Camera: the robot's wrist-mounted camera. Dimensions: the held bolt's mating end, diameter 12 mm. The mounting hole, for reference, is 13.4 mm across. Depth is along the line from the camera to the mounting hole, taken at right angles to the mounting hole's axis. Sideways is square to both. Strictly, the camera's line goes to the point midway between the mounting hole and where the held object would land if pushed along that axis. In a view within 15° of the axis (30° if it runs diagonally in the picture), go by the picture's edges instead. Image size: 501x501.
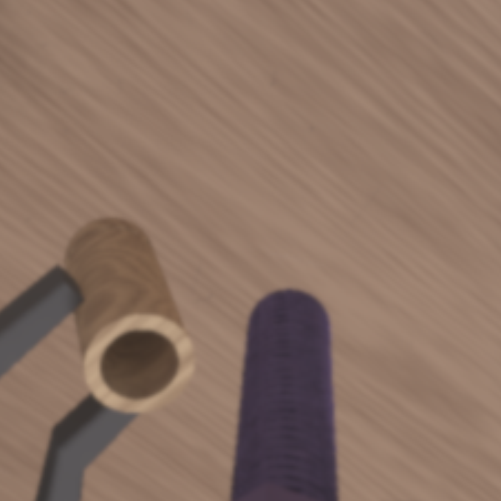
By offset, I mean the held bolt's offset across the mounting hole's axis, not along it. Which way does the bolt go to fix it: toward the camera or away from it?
Away from the camera, 7.1 mm.
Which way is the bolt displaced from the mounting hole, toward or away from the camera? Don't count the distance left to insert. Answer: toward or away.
toward
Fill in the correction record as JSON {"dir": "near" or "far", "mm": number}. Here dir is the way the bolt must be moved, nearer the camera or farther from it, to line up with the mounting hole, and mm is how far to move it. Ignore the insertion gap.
{"dir": "far", "mm": 7.1}
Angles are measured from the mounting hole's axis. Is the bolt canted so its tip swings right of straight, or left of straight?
Right
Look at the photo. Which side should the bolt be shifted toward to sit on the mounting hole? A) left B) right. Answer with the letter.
A
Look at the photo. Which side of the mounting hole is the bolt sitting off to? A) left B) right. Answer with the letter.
B
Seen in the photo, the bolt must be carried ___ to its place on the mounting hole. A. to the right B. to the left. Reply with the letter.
B
